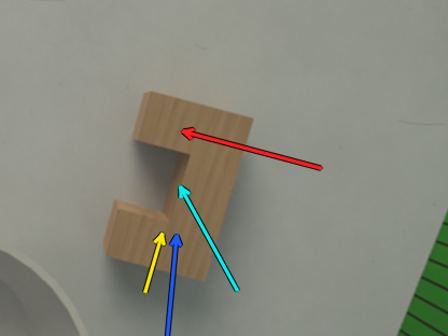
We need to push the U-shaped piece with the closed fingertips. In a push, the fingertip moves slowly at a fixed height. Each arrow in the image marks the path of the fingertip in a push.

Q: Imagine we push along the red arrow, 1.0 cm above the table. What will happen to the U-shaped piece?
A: It slides, and turns counterclockwise by about 40° (seen from above).
